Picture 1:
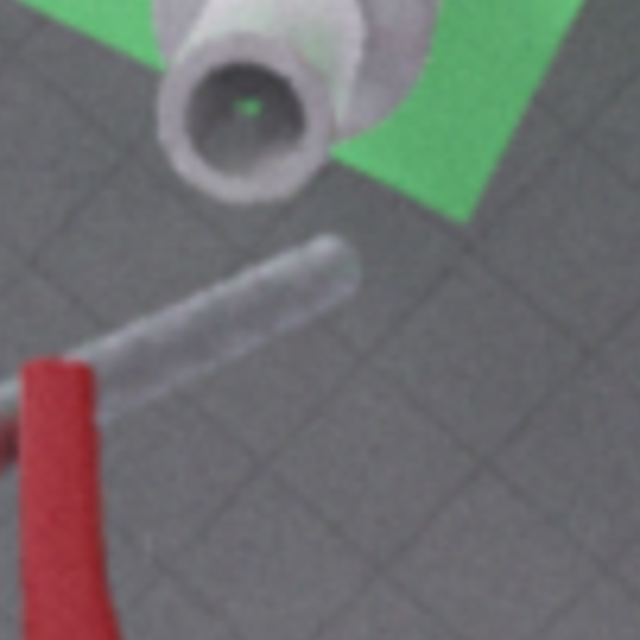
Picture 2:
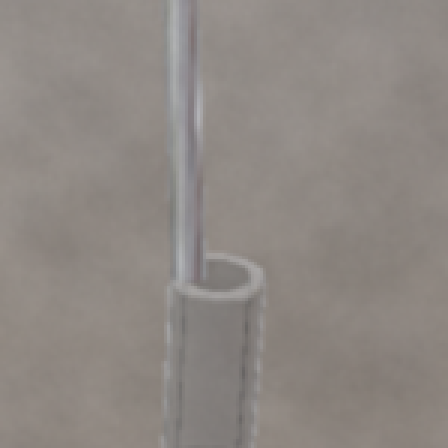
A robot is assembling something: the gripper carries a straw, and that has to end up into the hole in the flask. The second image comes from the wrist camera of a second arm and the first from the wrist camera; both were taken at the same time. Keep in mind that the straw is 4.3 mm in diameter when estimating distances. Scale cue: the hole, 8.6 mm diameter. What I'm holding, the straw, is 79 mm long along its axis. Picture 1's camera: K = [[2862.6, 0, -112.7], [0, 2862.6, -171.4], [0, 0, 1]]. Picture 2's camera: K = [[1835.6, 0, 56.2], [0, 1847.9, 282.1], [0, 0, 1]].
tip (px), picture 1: (332, 268)
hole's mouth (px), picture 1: (245, 120)
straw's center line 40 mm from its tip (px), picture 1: (84, 389)
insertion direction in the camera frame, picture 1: [0.22, -0.14, 0.96]
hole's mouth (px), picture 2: (217, 274)
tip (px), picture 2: (189, 277)
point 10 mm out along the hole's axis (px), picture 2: (221, 206)
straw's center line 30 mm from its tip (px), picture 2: (181, 34)
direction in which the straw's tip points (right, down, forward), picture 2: [0.05, 0.97, 0.24]
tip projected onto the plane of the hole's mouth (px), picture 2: (187, 314)
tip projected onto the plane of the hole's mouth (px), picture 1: (337, 247)
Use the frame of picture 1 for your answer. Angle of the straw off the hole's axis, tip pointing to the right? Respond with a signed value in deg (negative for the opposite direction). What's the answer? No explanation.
16.8
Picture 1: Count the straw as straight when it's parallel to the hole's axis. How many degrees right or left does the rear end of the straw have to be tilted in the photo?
16.8° right.
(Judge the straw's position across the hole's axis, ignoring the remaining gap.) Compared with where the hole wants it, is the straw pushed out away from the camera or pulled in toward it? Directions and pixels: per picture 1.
Pushed out
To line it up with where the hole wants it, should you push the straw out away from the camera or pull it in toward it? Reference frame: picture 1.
Pull in
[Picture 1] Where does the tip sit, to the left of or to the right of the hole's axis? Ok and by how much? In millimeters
right, 8.9 mm
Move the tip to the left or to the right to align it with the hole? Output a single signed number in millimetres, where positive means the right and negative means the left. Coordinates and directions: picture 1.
-8.9
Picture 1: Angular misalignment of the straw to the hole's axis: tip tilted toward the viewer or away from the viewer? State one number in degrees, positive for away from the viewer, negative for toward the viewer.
0.4
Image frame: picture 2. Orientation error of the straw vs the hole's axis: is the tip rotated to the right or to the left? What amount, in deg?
right, 4.4°
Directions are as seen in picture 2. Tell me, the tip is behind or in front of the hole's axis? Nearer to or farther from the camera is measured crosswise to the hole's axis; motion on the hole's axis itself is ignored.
in front
